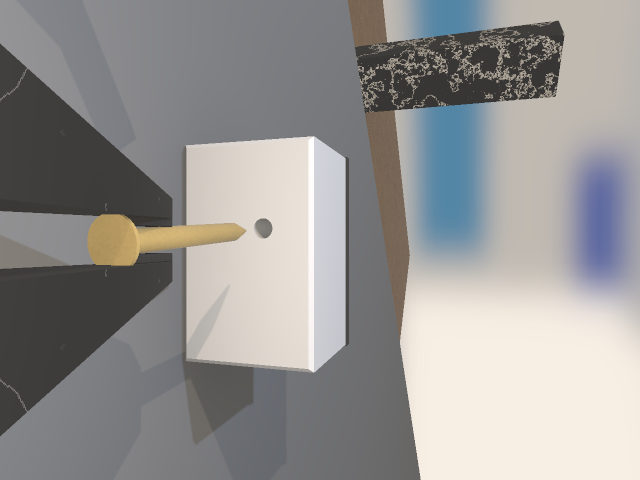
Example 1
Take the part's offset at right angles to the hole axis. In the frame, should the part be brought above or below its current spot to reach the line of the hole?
Above

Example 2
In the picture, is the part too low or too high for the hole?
It's too low in the picture.

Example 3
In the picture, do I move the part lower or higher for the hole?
Move it higher in the picture.

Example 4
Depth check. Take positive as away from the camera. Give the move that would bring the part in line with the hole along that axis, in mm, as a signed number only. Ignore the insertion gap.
-0.7

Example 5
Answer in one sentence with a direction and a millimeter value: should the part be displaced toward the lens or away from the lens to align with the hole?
It should be displaced 0.7 mm toward the lens.

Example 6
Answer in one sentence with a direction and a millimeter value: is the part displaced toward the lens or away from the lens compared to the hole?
It is displaced 0.7 mm away from the lens.

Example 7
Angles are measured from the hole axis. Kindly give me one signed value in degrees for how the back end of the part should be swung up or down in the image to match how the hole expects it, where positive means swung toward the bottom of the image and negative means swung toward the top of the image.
-4°
